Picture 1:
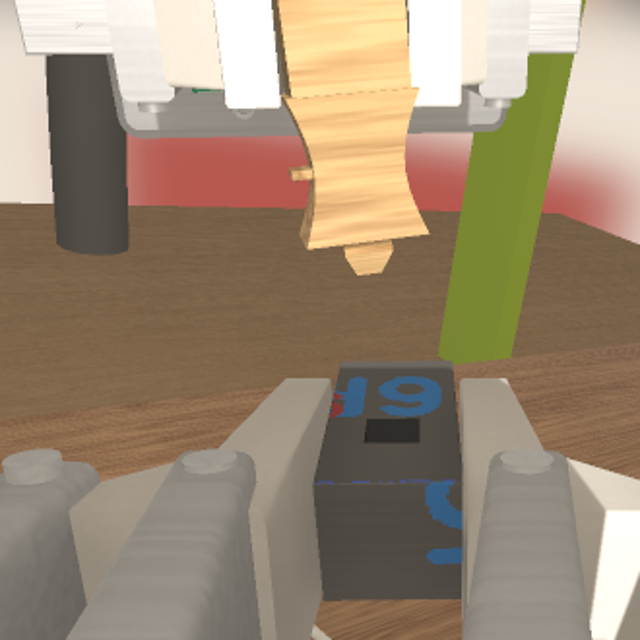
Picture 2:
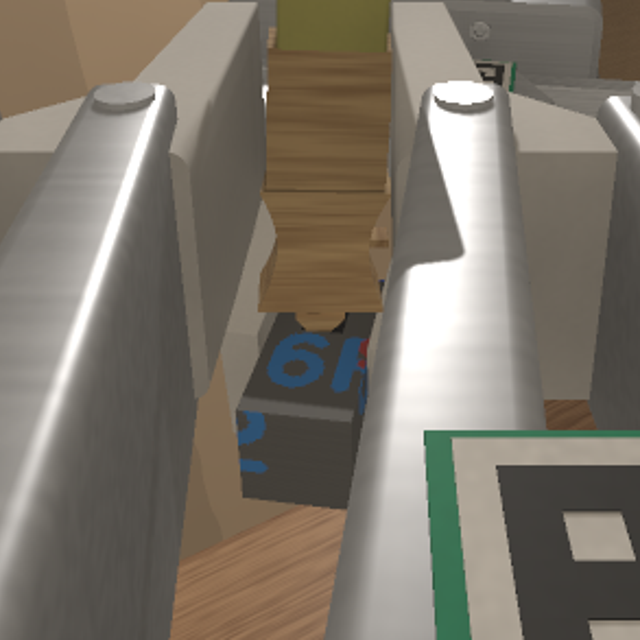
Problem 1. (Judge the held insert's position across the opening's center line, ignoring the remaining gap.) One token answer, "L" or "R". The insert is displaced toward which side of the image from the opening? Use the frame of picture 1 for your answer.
L

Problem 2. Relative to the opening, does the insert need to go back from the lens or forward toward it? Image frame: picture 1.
Forward toward the lens, 20.1 mm.

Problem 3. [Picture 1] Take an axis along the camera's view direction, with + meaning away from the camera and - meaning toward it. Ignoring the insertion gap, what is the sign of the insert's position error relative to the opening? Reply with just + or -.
+

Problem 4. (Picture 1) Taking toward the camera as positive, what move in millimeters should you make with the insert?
20.1 mm

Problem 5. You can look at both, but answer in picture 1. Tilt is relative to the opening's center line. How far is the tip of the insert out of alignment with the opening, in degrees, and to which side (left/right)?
4 degrees, right
